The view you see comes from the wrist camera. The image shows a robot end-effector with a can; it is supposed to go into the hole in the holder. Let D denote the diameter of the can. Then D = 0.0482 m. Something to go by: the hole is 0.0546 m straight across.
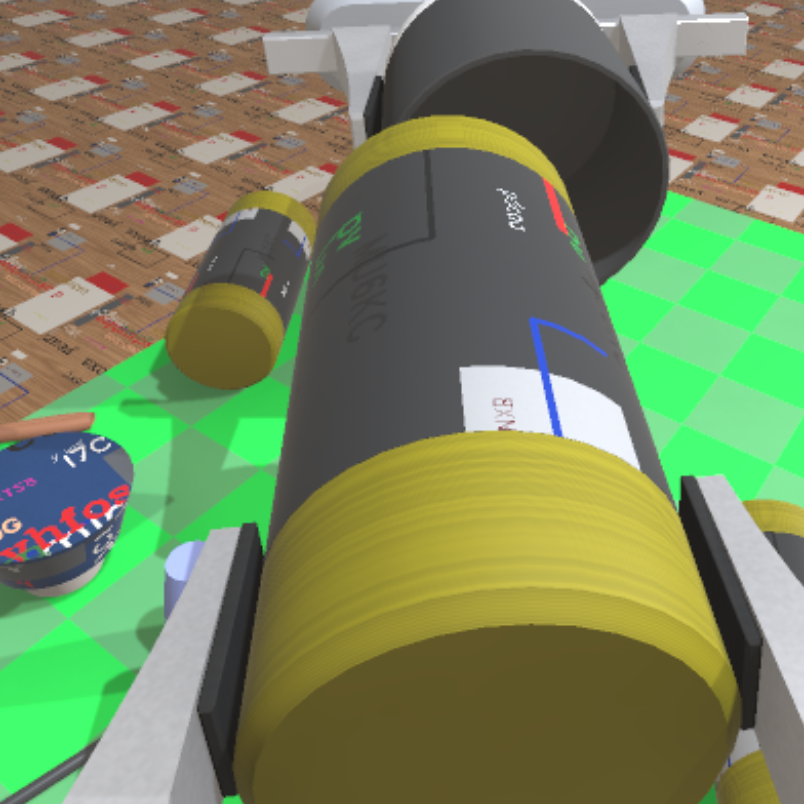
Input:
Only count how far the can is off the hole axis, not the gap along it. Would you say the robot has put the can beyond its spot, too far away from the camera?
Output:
Yes
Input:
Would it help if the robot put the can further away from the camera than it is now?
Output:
No
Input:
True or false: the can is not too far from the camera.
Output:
False
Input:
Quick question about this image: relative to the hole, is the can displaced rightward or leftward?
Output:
It's displaced leftward.
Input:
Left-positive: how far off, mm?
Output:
16.9 mm
